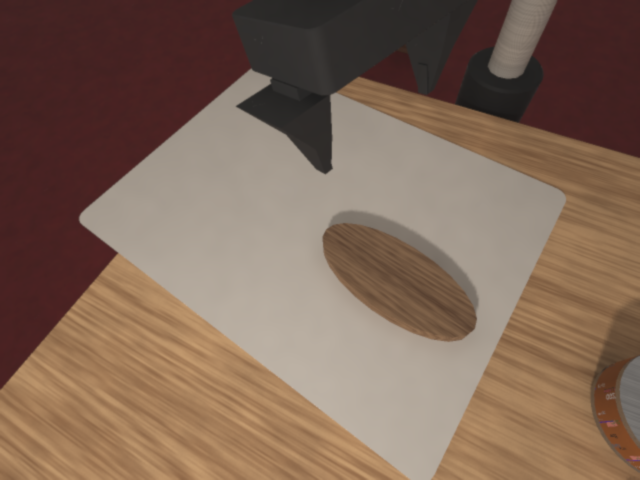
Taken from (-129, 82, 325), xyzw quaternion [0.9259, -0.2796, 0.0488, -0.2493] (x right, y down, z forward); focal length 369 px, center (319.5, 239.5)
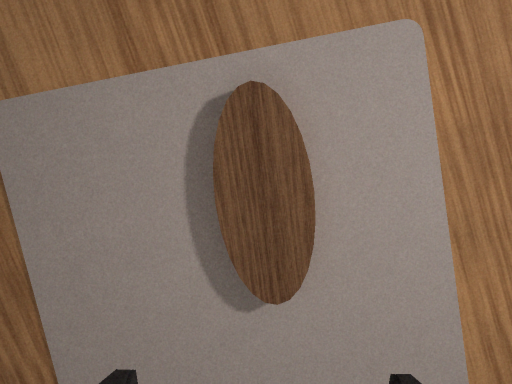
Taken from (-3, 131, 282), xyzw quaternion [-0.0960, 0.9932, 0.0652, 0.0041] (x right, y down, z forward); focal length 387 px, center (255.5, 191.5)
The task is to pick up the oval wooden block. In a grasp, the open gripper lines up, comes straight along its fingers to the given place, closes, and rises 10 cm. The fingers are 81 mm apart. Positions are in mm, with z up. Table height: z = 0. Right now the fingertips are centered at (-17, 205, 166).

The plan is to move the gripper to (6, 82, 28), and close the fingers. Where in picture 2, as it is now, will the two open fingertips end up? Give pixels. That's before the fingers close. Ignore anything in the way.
(199, 62) and (327, 63)

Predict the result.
The fingers miss it, and close on air.
